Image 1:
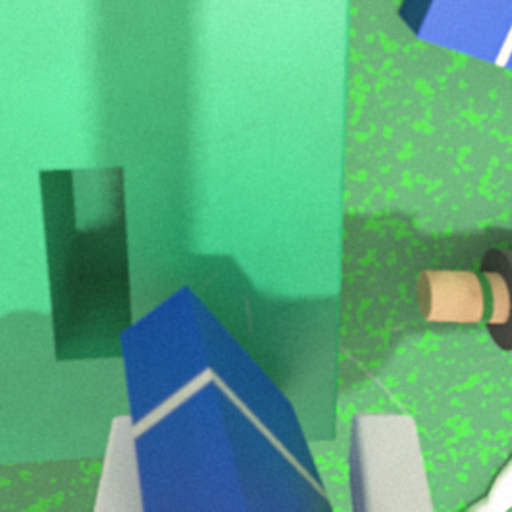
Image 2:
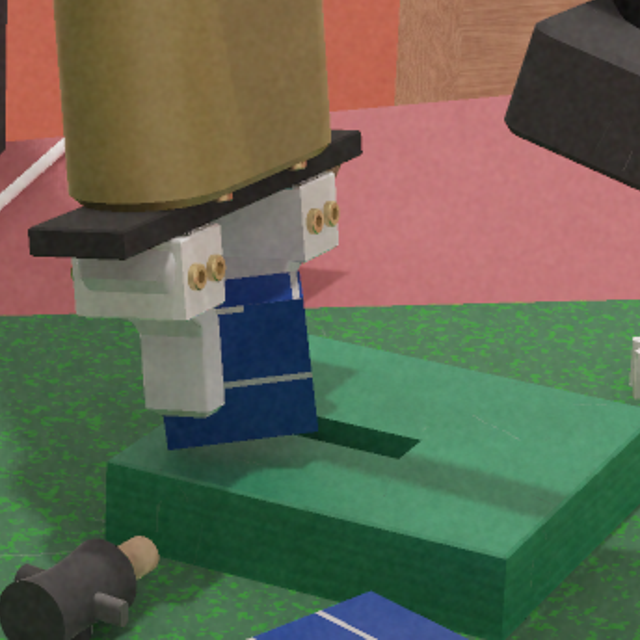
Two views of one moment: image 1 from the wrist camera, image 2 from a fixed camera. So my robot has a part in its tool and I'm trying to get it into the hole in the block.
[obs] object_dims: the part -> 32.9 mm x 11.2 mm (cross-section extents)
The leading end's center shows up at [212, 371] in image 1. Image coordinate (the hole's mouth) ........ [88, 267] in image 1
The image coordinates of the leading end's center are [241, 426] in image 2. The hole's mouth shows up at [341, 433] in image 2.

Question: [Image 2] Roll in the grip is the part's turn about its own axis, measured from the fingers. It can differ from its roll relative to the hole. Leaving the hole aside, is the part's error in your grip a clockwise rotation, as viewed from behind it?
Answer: No
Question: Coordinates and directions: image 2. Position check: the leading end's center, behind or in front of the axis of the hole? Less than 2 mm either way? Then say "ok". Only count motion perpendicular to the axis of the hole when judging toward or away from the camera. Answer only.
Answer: In front
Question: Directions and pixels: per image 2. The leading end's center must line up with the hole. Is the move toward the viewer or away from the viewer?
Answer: Away
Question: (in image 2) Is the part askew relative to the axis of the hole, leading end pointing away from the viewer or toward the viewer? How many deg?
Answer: 12 degrees away
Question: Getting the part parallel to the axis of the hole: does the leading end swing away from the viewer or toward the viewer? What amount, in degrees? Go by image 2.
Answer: 12 degrees toward
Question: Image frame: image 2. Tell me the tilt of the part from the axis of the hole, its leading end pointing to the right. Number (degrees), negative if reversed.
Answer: 8
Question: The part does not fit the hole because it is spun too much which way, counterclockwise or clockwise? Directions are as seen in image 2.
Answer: counterclockwise
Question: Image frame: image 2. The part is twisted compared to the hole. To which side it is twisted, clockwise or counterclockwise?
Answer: Counterclockwise
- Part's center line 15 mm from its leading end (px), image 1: [239, 468]
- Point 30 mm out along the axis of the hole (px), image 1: [33, 466]
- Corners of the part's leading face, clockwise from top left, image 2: [166, 421], [314, 402], [318, 431], [168, 450]
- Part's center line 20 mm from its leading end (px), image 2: [232, 350]
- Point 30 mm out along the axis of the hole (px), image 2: [347, 307]
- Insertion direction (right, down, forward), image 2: [-0.06, 0.95, 0.32]
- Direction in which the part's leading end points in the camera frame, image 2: [0.07, 0.86, 0.51]
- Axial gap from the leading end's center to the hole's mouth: 5 mm
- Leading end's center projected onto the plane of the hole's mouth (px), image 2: [241, 447]
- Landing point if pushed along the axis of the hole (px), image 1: [212, 343]
